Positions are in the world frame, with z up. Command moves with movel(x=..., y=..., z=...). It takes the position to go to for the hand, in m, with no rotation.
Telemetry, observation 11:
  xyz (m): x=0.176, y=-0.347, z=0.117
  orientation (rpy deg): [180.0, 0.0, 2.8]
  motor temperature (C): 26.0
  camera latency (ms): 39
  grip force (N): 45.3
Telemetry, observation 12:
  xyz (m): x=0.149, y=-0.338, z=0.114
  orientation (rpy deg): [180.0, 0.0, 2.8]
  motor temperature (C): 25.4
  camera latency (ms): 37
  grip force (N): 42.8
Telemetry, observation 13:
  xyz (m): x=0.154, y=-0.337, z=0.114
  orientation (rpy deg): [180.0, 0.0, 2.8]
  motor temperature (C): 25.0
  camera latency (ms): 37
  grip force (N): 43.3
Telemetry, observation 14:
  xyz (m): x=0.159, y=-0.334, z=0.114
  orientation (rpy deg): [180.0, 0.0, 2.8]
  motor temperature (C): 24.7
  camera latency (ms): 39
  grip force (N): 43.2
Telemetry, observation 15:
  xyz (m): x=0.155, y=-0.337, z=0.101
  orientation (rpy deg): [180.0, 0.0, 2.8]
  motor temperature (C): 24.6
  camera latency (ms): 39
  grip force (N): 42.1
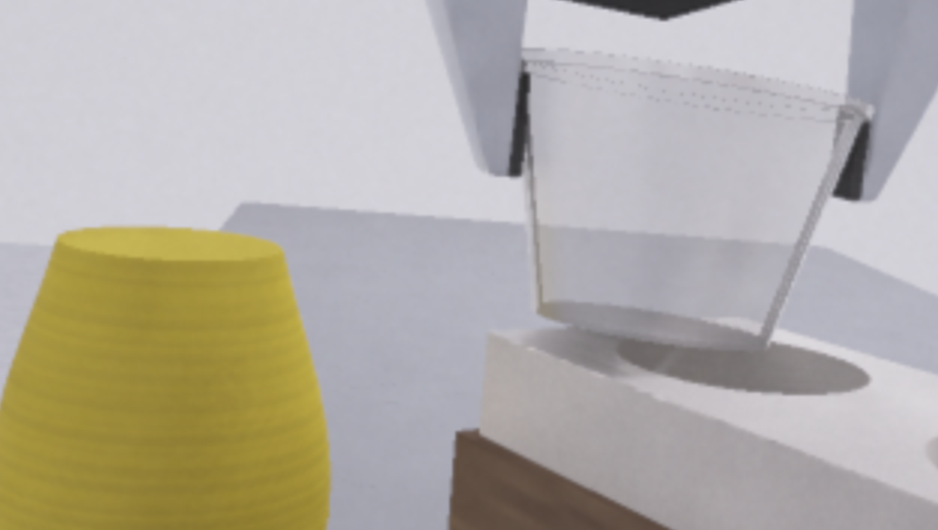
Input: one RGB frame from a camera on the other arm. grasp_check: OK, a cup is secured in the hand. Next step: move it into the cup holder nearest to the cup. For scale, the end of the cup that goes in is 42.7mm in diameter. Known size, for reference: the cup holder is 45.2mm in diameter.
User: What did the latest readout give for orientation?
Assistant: [180.0, 0.0, 2.8]
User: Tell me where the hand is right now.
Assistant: x=0.155, y=-0.337, z=0.101
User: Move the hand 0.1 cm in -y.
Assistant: movel(x=0.155, y=-0.338, z=0.101)
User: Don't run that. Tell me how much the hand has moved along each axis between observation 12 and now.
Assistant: x=0.006, y=0.001, z=-0.013
